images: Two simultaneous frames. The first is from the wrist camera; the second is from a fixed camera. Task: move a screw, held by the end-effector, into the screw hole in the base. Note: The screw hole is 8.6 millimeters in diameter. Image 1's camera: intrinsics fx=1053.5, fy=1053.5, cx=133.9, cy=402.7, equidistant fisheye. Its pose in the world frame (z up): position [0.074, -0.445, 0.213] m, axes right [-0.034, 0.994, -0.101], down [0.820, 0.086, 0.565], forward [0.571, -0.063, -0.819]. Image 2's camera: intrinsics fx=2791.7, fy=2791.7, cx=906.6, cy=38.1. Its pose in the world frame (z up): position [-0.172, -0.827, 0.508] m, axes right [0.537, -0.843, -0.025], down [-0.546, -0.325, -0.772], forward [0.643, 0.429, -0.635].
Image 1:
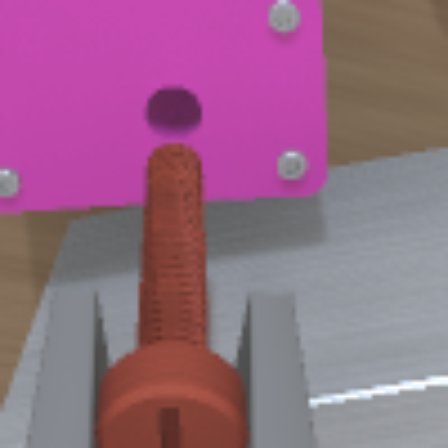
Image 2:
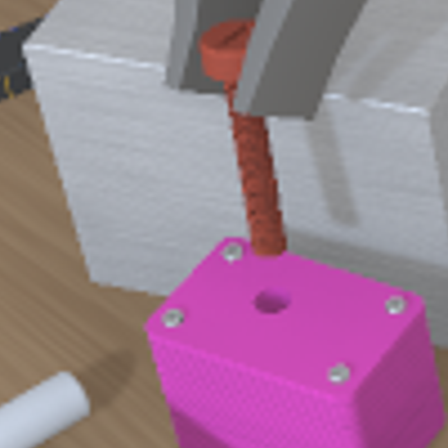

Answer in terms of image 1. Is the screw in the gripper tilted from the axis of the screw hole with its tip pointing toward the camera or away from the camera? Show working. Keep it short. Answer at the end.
If it were straight, the screw would be seen about 22° from end-on
It's seen about 29° from end-on
Its back end leans 29 - 22 = 7° away from the camera, so its tip points toward the camera
Answer: Toward
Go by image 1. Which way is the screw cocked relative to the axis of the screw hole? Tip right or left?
Left
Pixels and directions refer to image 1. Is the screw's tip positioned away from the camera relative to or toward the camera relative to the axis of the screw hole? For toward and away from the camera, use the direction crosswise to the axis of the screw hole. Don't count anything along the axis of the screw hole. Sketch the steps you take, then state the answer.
Image 1: tip at [174, 165], screw hole at [173, 113]
Image 2: tip at [270, 249], screw hole at [272, 300]
Let g be the gap along the axis, d the offset away from image 1's camera, and s the offset to the right in image 1
s ≈ 1.6 mm
In image 1 it looks 7.2 mm out along the axis: 0.33 g + 0.94 d - 0.01 s = 7.2
In image 2 it looks 11.3 mm out along the axis: 0.73 g + 0.35 d + 0.58 s = 11.3
Solving: g = 12.7 mm, d = 3.2 mm
Answer: Away
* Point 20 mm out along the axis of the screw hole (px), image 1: [163, 161]
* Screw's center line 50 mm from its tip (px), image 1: [171, 404]
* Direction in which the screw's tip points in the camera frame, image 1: [0.03, -0.67, 0.74]
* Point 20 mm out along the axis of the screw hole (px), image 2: [257, 236]
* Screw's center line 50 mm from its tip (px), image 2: [238, 60]
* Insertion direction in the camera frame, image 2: [0.03, 0.77, 0.63]
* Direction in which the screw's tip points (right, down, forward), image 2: [0.02, 0.85, 0.52]
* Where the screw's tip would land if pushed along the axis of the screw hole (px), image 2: [279, 289]
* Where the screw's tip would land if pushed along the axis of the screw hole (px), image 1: [179, 135]
